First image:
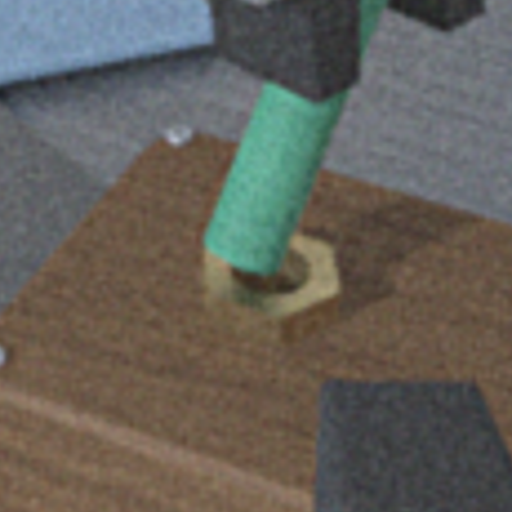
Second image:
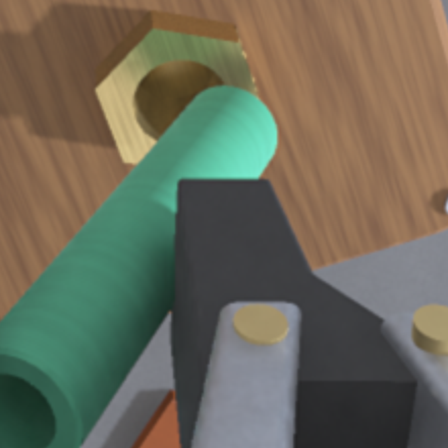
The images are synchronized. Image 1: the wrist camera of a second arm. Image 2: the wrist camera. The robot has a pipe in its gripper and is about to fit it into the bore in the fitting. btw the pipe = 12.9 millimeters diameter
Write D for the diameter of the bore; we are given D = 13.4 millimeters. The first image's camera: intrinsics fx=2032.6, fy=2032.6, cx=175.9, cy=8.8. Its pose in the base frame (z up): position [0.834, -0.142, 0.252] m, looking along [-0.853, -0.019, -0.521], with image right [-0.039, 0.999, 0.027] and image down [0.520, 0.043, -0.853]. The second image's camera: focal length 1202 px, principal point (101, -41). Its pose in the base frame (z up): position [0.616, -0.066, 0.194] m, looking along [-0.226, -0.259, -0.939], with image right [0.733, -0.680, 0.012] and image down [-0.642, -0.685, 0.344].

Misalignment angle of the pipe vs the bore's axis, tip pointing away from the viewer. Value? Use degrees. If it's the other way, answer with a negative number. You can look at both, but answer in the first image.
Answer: -17.9
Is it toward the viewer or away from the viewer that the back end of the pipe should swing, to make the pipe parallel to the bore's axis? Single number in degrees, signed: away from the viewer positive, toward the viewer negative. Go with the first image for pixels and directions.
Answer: -17.9
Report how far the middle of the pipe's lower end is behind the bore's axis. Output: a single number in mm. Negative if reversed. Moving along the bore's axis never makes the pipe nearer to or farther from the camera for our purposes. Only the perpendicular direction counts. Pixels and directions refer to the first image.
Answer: -4.1
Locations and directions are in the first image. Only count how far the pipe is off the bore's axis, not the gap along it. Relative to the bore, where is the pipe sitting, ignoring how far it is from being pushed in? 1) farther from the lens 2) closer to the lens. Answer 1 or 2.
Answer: 2
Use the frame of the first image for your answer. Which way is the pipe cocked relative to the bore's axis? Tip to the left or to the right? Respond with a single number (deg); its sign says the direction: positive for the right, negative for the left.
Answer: -17.2
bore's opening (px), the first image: (271, 269)
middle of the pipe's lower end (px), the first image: (242, 253)
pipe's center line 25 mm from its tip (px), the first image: (297, 112)
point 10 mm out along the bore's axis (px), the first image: (274, 220)
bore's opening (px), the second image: (180, 103)
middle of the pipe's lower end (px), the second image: (230, 130)
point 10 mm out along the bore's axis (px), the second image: (186, 138)
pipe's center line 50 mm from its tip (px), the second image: (72, 338)
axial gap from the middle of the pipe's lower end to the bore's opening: 6.1 mm
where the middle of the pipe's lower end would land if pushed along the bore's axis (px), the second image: (225, 109)
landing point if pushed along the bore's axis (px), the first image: (240, 283)
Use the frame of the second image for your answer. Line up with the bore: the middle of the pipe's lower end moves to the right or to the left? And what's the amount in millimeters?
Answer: left, 6.0 mm
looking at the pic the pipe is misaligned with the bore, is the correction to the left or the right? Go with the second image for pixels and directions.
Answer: to the left
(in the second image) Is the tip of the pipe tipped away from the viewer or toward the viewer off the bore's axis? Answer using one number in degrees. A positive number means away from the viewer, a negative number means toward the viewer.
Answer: 7.2
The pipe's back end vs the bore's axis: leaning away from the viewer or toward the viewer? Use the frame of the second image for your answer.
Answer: toward
